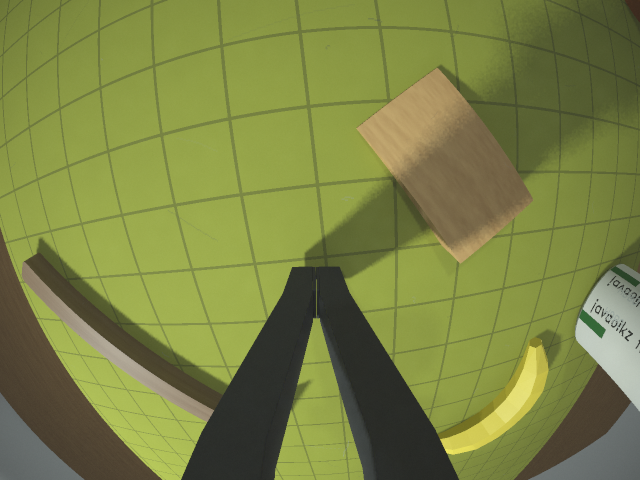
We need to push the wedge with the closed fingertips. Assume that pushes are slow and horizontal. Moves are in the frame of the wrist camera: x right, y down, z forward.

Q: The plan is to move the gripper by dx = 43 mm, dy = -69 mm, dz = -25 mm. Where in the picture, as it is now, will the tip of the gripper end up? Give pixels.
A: (422, 111)

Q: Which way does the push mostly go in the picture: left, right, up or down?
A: up

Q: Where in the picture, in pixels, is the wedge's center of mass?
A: (458, 177)

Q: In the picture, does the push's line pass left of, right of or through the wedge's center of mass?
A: Left of it

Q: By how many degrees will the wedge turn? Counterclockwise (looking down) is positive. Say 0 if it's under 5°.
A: -44
